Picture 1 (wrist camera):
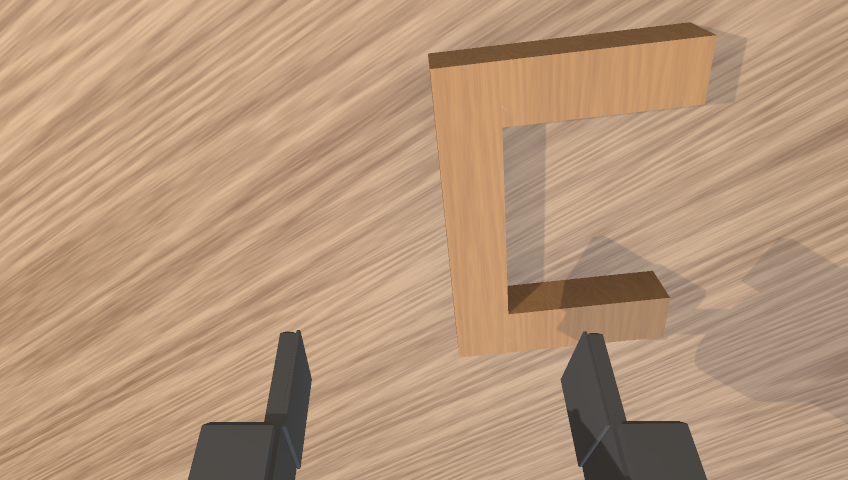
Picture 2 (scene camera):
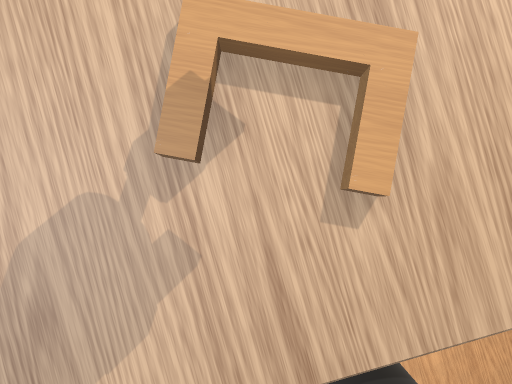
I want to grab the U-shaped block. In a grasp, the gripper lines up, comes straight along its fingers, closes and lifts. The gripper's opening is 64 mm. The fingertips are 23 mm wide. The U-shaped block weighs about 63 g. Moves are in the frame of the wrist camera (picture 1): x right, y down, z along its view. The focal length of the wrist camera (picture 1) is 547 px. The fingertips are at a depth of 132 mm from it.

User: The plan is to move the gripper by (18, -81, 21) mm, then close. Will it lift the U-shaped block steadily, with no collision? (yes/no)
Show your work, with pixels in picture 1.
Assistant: Open fingertips: (388, 47) and (615, 53)
Their height above the table: 33 mm
Way in: clear.
Between the pads: nothing. They close 12 mm short of it.
Answer: no

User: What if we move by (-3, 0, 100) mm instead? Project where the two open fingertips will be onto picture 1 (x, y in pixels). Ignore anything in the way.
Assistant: (351, 305) and (501, 306)

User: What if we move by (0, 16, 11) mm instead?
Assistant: (315, 410) and (560, 410)

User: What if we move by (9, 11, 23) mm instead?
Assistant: (357, 379) and (581, 379)

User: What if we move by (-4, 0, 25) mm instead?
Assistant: (312, 337) and (535, 338)

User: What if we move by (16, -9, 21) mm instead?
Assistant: (381, 308) and (607, 310)

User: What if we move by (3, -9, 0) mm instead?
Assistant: (319, 319) and (583, 320)
